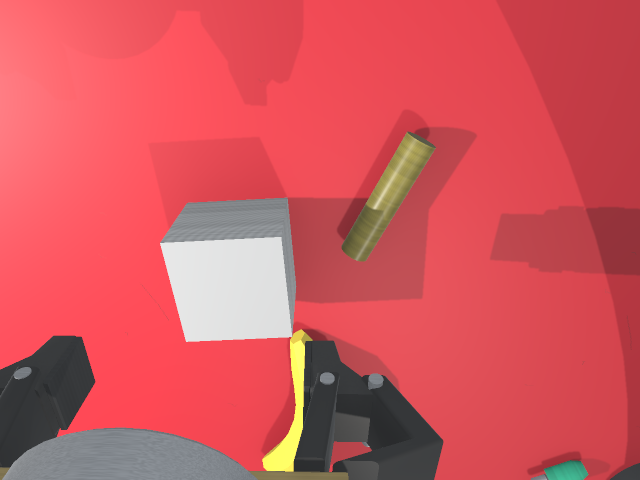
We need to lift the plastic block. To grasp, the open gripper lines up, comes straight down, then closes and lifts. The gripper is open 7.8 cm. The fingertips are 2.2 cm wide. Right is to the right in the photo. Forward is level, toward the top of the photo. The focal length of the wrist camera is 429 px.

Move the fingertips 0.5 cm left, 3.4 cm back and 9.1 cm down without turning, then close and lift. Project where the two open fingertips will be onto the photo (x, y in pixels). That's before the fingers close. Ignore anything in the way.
[169, 290] and [302, 293]

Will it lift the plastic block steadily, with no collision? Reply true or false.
true
